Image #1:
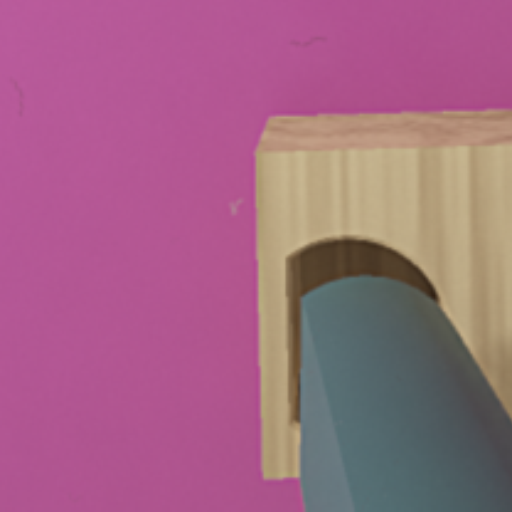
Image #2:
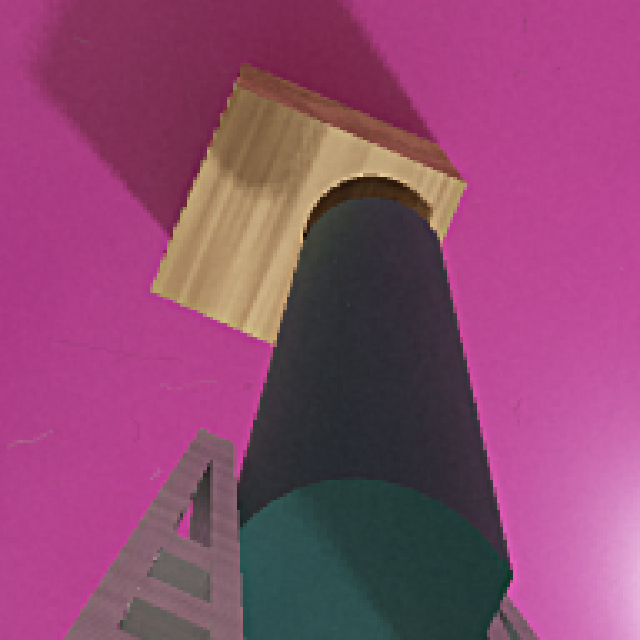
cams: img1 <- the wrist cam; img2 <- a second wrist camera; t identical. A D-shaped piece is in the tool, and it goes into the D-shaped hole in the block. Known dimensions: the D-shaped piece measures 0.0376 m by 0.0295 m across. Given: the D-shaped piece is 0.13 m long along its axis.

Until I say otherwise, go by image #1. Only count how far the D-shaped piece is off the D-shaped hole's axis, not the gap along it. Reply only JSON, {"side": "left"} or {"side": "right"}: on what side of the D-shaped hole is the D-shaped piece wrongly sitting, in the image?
{"side": "right"}

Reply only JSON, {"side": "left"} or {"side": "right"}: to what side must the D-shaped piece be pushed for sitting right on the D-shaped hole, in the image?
{"side": "left"}

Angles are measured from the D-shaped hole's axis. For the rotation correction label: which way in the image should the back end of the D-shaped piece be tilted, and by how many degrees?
Left, 5.8°

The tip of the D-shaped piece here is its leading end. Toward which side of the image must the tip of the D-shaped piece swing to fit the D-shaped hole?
Right

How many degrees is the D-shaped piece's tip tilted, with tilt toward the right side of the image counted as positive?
-5.8°

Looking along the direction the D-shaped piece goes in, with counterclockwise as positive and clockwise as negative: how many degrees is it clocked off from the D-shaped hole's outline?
-2.3°

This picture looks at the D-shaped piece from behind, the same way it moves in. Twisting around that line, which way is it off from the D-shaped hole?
Clockwise.

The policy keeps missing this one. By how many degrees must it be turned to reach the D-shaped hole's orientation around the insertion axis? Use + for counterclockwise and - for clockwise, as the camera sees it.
2.3°
